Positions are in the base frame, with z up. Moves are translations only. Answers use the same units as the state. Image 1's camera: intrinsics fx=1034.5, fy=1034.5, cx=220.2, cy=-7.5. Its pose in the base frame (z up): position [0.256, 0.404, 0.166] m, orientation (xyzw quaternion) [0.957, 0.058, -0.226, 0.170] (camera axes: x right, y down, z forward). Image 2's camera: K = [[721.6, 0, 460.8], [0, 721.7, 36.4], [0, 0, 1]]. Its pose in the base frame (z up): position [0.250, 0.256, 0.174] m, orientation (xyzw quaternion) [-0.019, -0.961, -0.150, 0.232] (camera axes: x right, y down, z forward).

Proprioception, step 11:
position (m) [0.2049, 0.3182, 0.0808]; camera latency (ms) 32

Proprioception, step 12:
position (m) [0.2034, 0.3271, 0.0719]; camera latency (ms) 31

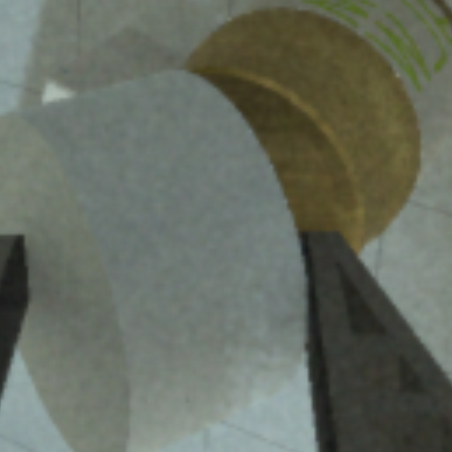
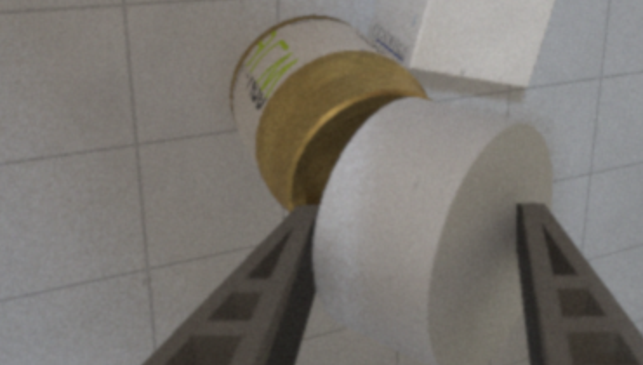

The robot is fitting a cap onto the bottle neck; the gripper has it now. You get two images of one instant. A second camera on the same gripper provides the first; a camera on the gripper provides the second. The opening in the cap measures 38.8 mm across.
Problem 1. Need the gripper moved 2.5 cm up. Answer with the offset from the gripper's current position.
[0.0000, 0.0000, 0.0250]
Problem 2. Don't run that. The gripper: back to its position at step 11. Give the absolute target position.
[0.2049, 0.3182, 0.0808]
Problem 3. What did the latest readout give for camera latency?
31 ms
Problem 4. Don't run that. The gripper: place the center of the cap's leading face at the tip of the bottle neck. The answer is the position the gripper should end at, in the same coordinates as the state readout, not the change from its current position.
[0.2016, 0.3263, 0.0608]
